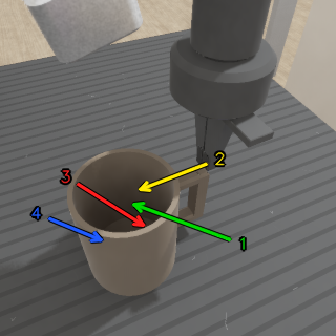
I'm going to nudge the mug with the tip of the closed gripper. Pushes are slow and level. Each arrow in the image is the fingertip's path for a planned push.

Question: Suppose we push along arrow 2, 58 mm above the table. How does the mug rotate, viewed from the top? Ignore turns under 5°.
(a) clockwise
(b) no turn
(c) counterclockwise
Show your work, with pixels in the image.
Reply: The push goes from (206, 164) to (140, 189).
In the image, it goes mostly left.
The center of mass is at (137, 225). Projected to the push's height, it's at (135, 211).
The push's line passes above the center of mass.
Pushing left, above the center of mass, turns it counterclockwise.
Answer: c
